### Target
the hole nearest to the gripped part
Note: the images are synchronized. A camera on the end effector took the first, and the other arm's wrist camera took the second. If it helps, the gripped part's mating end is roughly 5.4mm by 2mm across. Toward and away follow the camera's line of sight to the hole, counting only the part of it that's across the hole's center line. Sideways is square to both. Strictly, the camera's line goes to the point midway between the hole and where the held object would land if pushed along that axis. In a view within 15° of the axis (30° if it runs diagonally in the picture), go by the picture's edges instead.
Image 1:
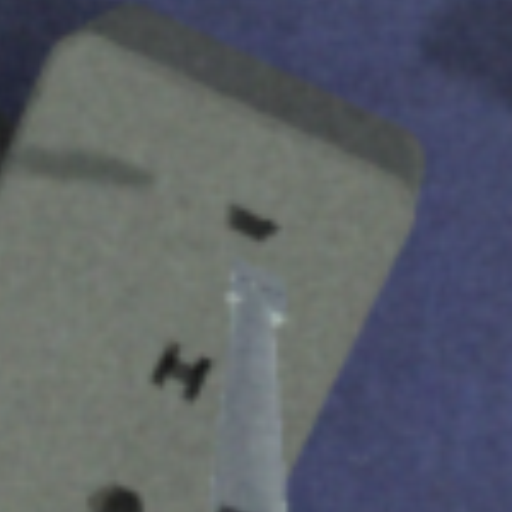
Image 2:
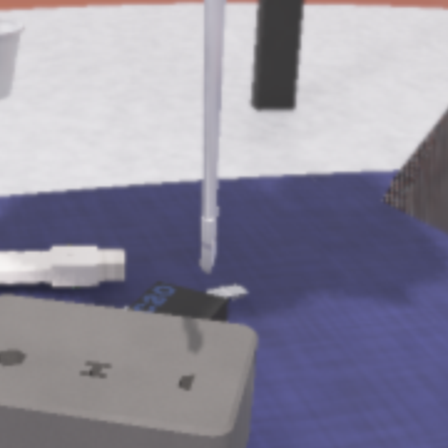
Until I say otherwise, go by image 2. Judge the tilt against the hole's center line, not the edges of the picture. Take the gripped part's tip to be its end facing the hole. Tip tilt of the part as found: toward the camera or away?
As found, the tip is tilted 8° away from the camera.
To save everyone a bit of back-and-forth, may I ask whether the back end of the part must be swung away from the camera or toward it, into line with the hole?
Away
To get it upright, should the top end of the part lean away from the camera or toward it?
away
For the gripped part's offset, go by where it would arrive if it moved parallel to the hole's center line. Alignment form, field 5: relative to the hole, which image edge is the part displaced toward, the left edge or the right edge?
Right edge
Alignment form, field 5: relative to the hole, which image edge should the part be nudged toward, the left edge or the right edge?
Left edge
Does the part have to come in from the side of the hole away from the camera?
No
